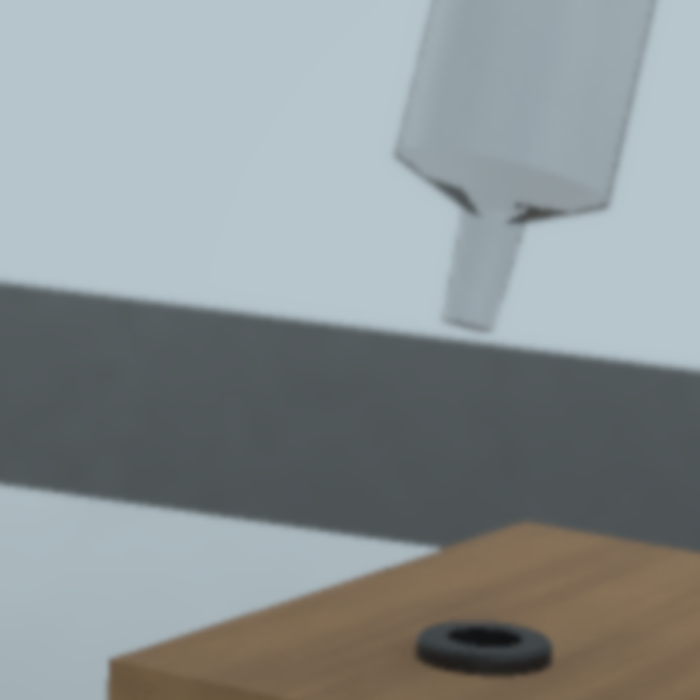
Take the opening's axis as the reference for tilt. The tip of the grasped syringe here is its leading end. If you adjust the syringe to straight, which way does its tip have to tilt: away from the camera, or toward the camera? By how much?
Away from the camera, 14.9 degrees
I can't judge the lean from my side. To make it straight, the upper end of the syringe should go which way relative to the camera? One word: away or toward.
toward
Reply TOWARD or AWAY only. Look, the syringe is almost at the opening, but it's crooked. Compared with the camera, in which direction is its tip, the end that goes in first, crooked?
TOWARD
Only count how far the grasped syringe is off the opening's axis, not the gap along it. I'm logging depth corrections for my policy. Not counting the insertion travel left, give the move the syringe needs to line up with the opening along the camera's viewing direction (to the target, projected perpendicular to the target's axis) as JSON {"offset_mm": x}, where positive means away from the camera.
{"offset_mm": 2.1}
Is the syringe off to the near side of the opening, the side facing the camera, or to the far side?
near
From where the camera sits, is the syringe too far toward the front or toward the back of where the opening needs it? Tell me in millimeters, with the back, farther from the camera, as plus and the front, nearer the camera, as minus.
-2.1 mm
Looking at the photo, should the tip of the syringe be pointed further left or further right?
It should be pointed further right.
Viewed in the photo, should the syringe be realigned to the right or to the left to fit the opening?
Right
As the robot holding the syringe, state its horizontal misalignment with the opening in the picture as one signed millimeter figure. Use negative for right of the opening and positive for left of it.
+3.2 mm
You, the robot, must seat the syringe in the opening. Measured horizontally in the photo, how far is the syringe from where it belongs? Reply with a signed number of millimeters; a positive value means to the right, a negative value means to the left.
-3.2 mm
